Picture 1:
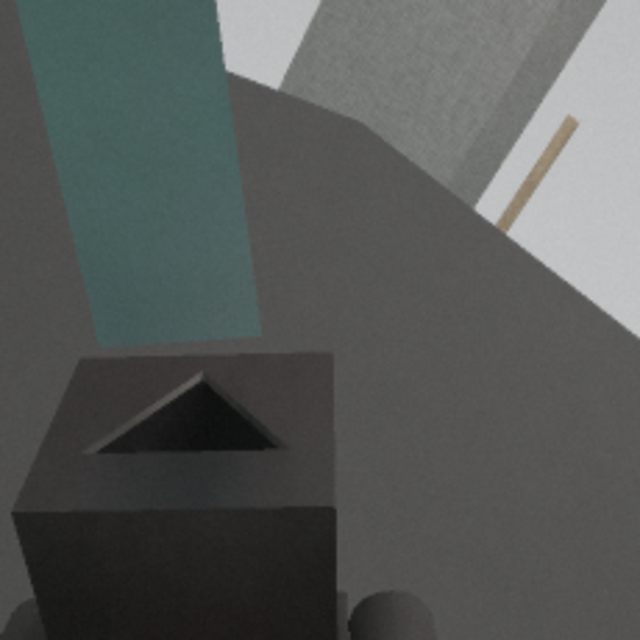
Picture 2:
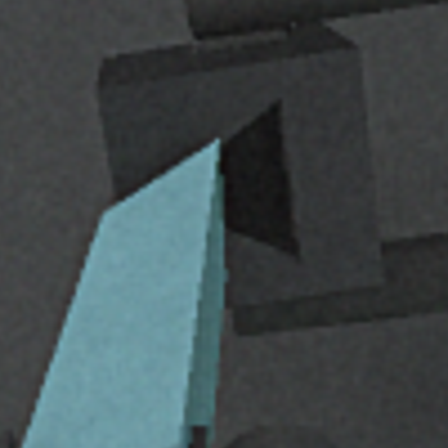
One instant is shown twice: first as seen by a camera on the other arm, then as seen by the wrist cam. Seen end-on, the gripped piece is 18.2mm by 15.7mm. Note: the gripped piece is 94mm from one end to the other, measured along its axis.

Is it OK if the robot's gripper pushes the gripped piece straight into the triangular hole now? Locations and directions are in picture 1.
No. Swing the gripped piece's rear end 4° to the right and 6° nearer to the camera, pivoting on its tip. Twist it 6° anticlockwise, as seen from its rear end. Move the gripped piece 1.2 mm to the left and 8.7 mm nearer to the camera. Then push it straight in.
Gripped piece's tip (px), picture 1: (190, 326)
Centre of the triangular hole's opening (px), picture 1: (191, 422)
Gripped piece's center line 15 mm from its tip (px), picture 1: (163, 178)
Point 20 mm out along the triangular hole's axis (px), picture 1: (167, 231)
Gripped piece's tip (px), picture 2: (182, 211)
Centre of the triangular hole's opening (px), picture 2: (244, 189)
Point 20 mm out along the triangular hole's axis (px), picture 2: (255, 217)
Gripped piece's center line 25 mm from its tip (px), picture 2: (171, 271)
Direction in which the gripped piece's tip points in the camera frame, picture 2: [0.03, -0.49, 0.87]
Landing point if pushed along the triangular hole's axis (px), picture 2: (180, 201)
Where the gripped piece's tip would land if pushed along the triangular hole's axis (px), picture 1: (197, 386)
